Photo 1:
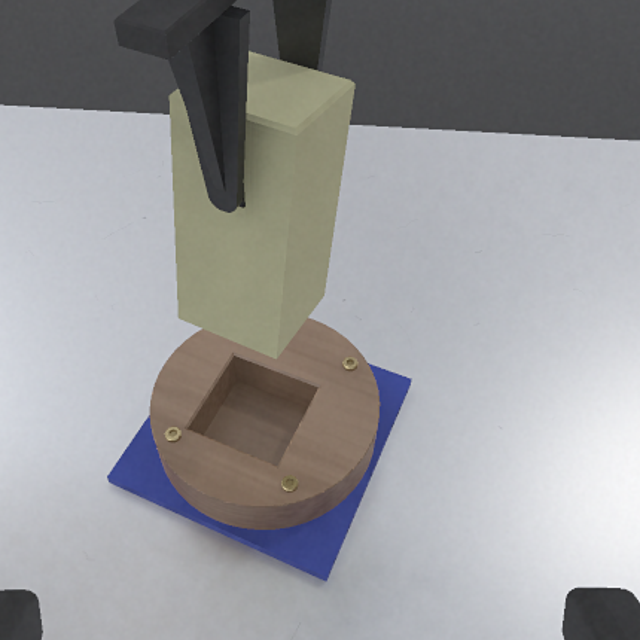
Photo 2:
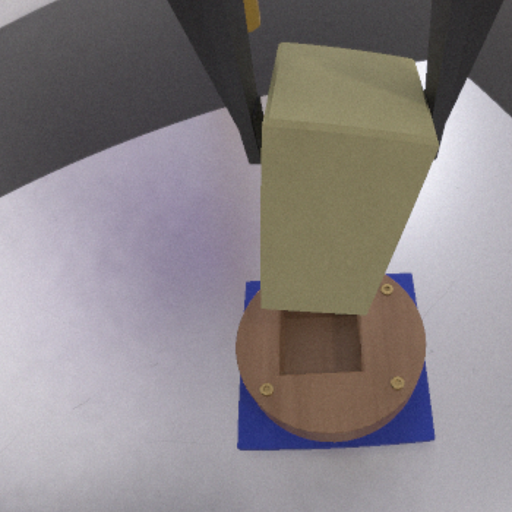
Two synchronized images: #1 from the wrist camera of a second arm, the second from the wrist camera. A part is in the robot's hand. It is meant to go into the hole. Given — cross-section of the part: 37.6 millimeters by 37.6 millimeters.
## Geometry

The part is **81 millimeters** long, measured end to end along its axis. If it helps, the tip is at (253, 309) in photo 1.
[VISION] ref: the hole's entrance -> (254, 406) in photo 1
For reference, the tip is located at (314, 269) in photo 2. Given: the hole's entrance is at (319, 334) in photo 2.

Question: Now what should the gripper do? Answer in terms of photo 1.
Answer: Tilt the part's upper end 6° left and 8° to the near side, pivoting on its tip. Roll it 2° counterclockwise, as seen from its upper end. Move the part 3 mm left. Then push it straight in.
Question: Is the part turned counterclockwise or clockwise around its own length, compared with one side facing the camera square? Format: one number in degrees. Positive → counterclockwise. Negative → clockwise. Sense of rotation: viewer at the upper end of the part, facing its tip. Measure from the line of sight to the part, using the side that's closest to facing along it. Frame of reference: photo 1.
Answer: -27
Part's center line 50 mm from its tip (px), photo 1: (260, 185)
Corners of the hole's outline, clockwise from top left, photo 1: (233, 354), (318, 386), (277, 465), (187, 427)
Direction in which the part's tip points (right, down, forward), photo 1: [-0.09, 0.73, 0.68]
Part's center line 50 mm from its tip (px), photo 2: (333, 174)
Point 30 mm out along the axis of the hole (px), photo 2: (315, 306)
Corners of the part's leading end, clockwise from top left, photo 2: (272, 229), (358, 236), (362, 313), (264, 307)
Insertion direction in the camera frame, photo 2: [0.03, 0.54, 0.84]
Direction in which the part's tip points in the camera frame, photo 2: [-0.14, 0.53, 0.84]
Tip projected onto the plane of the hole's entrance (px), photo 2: (324, 337)
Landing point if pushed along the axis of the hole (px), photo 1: (260, 403)
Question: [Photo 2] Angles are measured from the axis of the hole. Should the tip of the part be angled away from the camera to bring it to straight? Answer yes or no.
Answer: no
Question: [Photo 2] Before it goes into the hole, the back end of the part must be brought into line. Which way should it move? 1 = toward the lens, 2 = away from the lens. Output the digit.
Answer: 2
